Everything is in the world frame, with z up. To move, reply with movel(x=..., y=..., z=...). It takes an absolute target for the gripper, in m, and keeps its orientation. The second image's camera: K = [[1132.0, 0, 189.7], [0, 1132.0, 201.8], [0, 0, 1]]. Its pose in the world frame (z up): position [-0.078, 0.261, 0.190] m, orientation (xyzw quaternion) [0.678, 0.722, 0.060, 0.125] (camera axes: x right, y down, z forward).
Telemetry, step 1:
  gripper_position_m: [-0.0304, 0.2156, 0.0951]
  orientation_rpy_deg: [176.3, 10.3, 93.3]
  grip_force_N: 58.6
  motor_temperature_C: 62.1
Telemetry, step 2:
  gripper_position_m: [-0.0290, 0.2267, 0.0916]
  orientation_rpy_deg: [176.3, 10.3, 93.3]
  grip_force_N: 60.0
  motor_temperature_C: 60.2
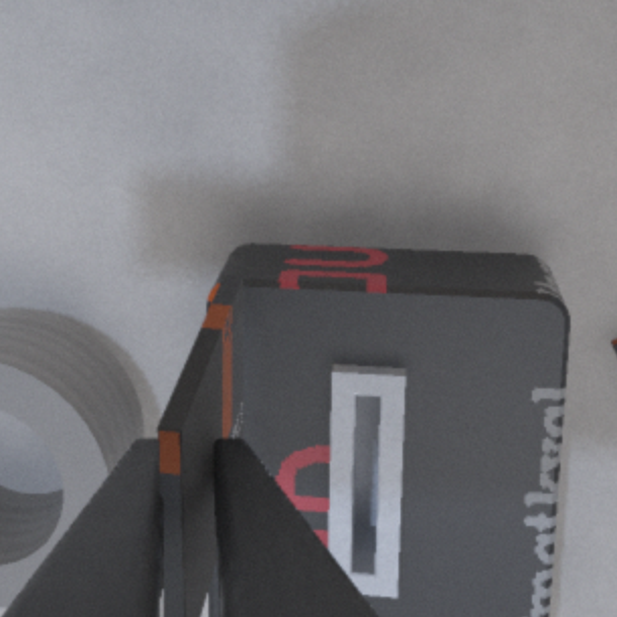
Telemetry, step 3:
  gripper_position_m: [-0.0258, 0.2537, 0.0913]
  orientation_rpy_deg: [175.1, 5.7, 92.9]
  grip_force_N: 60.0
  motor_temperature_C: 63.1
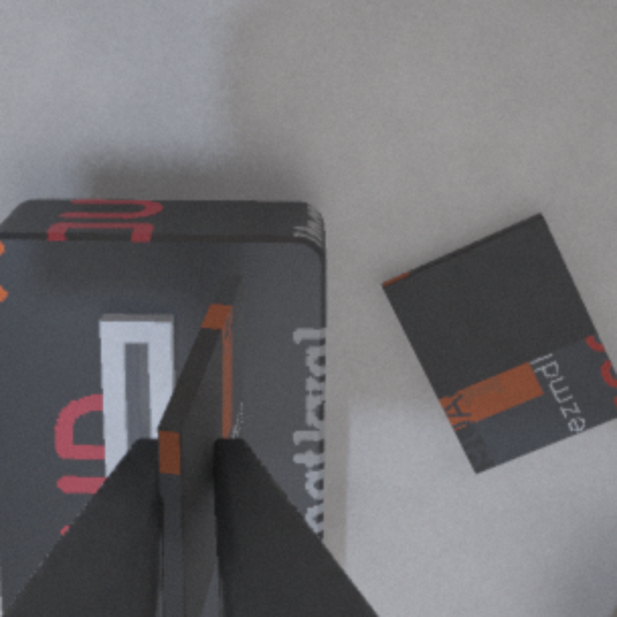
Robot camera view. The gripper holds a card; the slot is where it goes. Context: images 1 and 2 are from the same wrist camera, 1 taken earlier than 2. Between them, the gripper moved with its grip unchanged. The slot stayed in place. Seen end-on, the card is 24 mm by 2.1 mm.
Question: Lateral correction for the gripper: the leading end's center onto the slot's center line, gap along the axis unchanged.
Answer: movel(x=-0.0086, y=0.2411, z=0.0913)
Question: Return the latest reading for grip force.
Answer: 60.0 N
